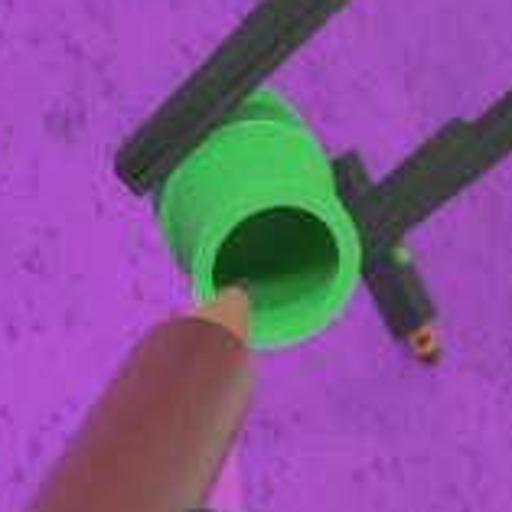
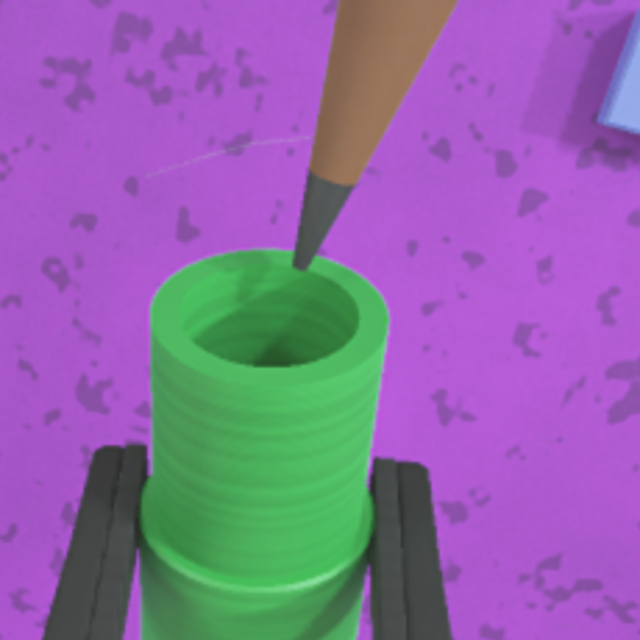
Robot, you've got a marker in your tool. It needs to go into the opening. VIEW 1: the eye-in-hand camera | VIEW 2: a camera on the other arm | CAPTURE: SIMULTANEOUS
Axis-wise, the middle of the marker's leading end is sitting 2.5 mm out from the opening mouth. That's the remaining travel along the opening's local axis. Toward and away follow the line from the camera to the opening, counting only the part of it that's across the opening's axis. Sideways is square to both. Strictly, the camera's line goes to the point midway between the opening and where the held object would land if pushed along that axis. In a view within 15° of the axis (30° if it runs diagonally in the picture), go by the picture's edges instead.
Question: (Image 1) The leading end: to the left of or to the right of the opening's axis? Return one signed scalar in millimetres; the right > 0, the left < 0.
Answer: -4
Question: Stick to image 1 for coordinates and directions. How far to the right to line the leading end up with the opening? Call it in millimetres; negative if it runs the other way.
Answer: 4
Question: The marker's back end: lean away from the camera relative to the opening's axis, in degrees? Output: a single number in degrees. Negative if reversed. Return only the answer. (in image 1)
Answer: -11.2
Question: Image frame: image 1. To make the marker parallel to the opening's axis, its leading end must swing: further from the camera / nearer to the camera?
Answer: nearer
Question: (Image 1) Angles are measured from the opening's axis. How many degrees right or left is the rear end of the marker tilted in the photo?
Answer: 15.5° left.
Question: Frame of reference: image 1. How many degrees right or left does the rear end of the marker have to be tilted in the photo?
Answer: 15.5° right.
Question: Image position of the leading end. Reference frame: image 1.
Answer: [243, 283]
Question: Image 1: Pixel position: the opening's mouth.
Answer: [275, 268]
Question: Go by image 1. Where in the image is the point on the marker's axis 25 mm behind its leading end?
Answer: [206, 350]
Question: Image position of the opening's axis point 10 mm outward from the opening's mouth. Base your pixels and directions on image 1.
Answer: [288, 297]
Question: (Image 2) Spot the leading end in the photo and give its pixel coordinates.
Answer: [299, 267]
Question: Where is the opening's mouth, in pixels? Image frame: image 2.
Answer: [268, 313]
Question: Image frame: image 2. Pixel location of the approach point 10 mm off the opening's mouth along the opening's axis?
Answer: [275, 213]
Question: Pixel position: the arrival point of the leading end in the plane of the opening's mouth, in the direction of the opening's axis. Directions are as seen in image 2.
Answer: [297, 291]
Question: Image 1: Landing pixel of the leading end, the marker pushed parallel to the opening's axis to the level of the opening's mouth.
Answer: [240, 276]
